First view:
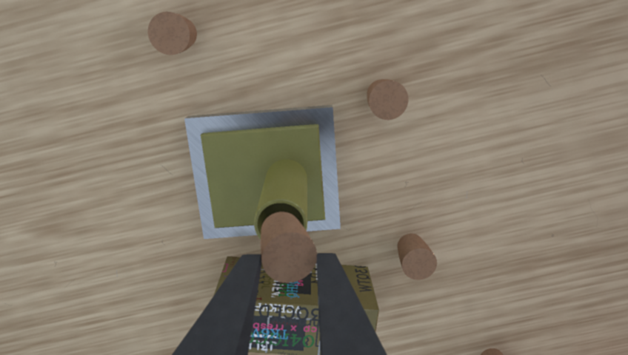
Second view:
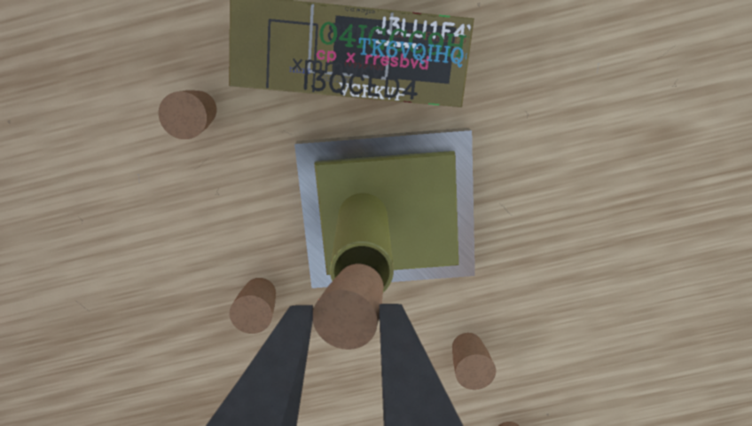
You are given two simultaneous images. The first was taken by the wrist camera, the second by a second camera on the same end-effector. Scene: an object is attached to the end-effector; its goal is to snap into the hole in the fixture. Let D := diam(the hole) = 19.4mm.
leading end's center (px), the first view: (280, 230)
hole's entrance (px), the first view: (280, 224)
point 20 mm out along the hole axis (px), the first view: (278, 246)
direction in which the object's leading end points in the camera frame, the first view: [-0.20, -0.30, 0.93]
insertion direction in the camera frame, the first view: [-0.02, -0.30, 0.95]
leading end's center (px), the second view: (360, 285)
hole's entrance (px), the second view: (361, 271)
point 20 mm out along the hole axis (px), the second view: (361, 297)
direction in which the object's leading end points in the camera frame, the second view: [0.16, -0.30, 0.94]
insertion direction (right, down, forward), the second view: [-0.02, -0.30, 0.95]
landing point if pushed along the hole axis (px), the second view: (360, 275)
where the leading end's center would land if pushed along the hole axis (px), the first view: (282, 221)

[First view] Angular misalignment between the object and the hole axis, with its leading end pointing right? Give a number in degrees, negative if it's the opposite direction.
-10

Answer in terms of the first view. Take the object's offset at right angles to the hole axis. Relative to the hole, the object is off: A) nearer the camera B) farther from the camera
A

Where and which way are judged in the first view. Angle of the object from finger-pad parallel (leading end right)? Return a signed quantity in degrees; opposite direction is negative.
-10
